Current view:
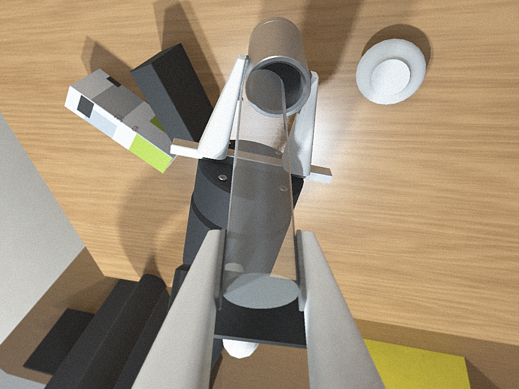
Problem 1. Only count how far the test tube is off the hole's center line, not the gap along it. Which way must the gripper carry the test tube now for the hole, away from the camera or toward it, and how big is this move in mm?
Away from the camera, 0.8 mm.
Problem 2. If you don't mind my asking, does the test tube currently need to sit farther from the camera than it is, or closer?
farther
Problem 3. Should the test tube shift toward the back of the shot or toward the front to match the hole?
Toward the back
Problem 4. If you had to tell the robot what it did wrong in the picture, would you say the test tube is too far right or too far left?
I'd say it's too far left.
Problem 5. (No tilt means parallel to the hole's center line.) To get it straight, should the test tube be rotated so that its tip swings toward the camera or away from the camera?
Away from the camera
